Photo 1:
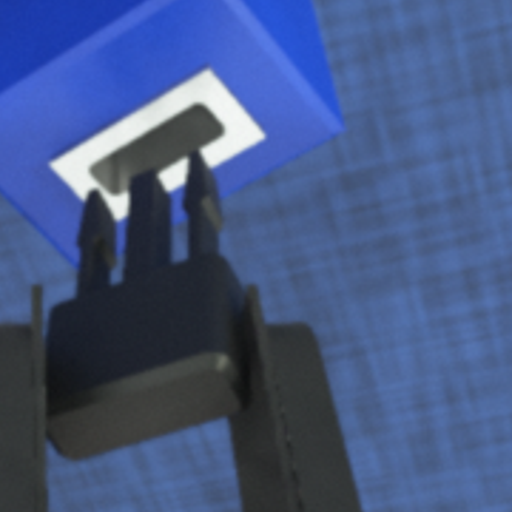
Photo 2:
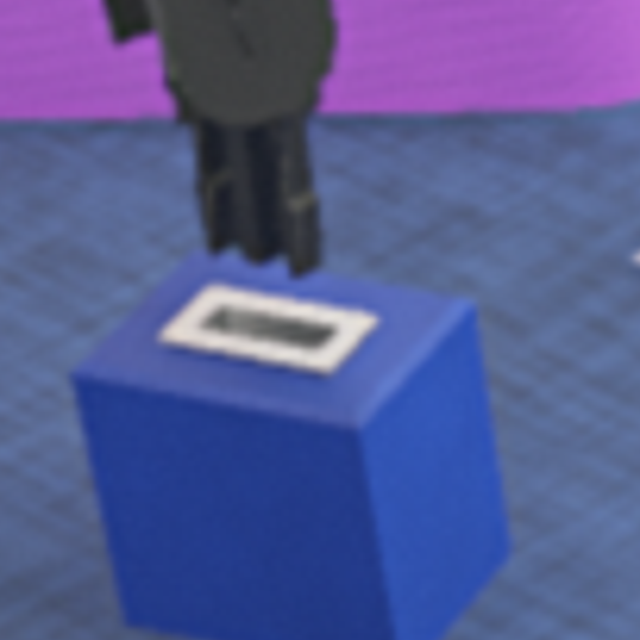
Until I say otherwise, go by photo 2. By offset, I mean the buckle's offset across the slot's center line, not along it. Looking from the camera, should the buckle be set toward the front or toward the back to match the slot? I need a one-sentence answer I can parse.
It should be set toward the front.
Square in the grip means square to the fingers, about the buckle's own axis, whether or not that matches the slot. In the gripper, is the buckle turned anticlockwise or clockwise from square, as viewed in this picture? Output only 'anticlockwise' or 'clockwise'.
anticlockwise
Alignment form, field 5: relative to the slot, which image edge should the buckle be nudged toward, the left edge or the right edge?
Left edge
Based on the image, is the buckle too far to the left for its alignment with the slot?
No
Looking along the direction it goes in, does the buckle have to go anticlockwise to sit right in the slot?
Yes
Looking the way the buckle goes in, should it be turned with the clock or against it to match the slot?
Against it
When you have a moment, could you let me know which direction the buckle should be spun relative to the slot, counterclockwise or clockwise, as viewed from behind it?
Counterclockwise
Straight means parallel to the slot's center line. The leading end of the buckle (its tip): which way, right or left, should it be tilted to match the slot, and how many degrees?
Right, 2.7°
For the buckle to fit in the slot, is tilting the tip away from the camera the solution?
Yes
